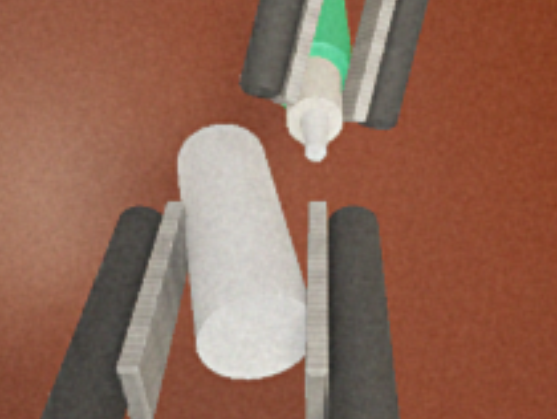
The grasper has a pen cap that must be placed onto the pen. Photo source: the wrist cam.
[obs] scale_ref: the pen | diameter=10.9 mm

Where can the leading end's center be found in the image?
(221, 161)

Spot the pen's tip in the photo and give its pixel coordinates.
(315, 152)

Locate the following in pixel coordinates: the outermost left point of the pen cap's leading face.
(177, 163)

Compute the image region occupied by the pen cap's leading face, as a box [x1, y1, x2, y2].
[177, 123, 264, 196]

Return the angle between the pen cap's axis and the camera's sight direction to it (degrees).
33

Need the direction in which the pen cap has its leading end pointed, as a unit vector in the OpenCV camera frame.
[-0.20, -0.57, 0.80]

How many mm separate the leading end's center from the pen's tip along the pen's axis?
1.5 mm

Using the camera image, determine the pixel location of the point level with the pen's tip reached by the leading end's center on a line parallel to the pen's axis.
(222, 156)

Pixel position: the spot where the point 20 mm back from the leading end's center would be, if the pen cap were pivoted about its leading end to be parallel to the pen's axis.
(207, 240)

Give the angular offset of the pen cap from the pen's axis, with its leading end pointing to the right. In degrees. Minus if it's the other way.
-12

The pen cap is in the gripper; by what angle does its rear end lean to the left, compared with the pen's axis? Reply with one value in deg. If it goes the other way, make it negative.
-12

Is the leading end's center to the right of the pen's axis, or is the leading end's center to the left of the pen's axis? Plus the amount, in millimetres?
15.5 mm left

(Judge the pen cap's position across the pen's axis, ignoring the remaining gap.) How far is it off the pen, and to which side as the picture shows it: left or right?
15.5 mm to the left

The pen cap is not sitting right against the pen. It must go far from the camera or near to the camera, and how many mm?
Near to the camera, by 2.1 mm.
